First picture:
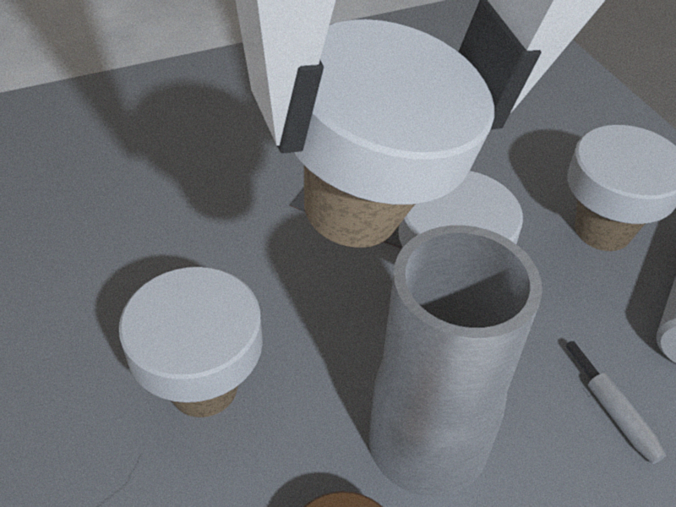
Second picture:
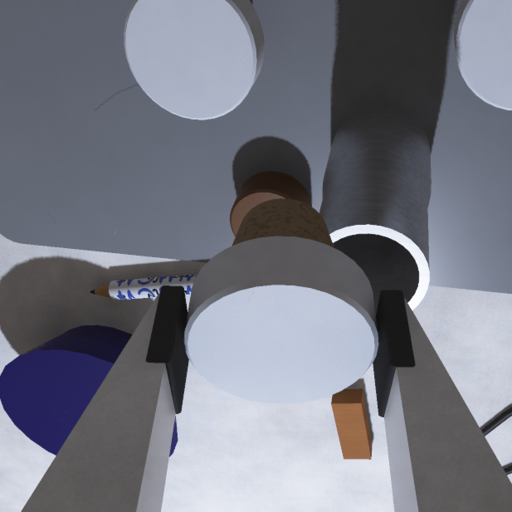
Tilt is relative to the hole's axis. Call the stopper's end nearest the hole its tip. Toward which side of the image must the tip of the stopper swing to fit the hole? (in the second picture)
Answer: Right

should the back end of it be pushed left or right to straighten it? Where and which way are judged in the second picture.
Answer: left

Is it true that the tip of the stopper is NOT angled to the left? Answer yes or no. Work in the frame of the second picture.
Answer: no

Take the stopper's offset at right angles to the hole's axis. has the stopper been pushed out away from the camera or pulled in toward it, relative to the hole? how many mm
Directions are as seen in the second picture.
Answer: pulled in toward the camera, 19.4 mm

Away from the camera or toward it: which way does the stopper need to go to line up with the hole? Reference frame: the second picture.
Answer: away

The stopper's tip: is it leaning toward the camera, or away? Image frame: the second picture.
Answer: toward

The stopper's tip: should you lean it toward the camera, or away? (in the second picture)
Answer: away

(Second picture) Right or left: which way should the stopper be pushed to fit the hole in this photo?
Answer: It should be pushed to the right.

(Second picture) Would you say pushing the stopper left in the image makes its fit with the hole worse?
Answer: Yes

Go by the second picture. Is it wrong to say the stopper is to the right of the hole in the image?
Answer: Yes
